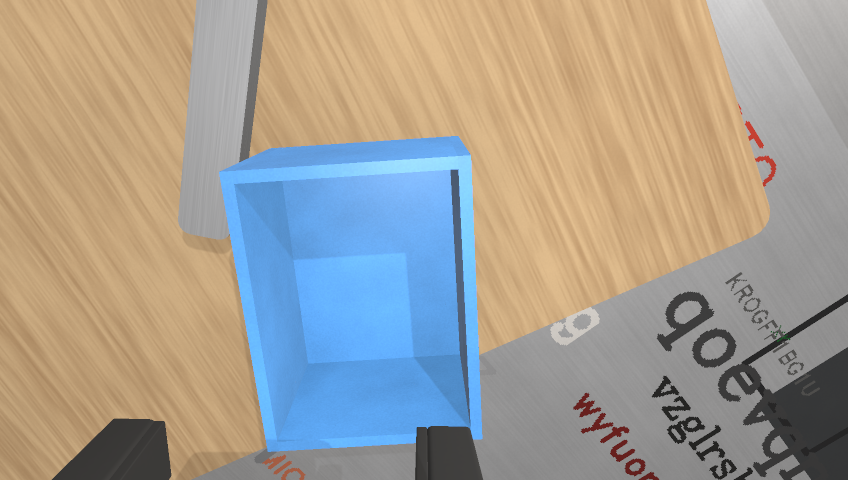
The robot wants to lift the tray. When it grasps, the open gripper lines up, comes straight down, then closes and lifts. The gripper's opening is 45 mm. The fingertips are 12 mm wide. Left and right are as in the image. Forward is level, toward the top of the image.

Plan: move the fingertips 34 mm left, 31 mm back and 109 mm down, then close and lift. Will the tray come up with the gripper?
Yes

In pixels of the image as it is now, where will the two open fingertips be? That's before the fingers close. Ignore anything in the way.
(216, 332) and (331, 335)

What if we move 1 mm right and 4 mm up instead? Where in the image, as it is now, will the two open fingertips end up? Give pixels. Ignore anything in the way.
(161, 463) and (418, 469)

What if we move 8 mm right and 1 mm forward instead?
(212, 442) and (458, 448)

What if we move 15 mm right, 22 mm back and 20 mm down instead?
(288, 473) and (483, 477)
